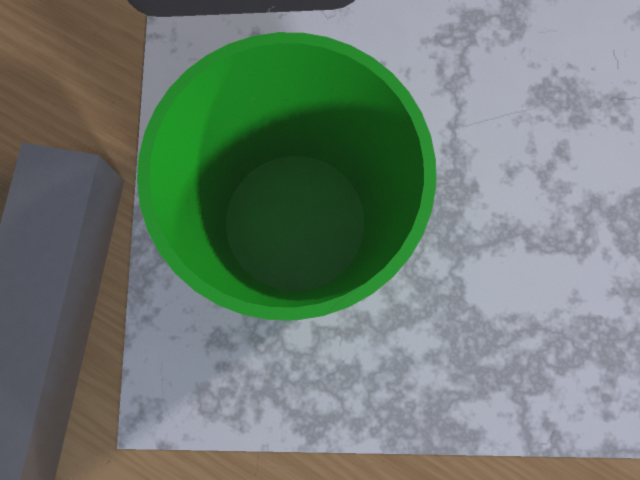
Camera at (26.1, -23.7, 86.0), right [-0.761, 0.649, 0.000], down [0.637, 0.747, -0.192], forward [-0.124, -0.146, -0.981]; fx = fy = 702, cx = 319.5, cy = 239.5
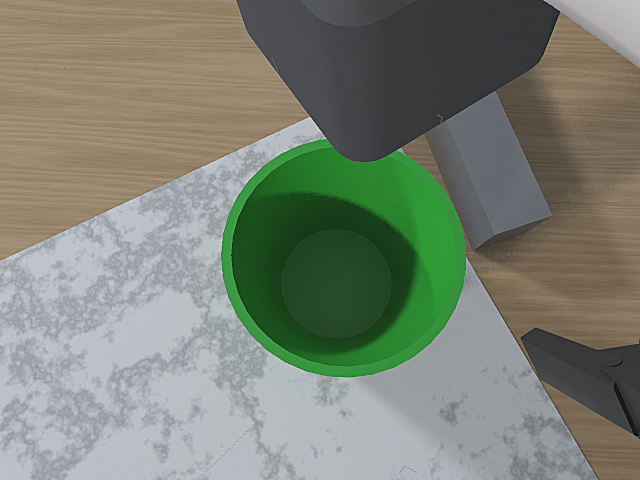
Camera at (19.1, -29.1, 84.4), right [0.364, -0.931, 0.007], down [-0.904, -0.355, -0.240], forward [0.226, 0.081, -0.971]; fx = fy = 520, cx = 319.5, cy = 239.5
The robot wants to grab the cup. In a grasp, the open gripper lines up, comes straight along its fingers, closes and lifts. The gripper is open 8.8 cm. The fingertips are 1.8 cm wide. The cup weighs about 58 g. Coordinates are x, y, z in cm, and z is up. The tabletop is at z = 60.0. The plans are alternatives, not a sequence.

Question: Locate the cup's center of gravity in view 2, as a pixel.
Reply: (338, 271)

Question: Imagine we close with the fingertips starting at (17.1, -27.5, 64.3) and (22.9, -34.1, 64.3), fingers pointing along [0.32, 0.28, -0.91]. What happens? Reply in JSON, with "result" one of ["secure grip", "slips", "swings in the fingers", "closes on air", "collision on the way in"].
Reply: {"result": "slips"}

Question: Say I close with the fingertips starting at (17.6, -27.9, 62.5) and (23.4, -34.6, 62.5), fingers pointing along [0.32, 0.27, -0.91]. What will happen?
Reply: A finger catches its edge, and pushes it aside.
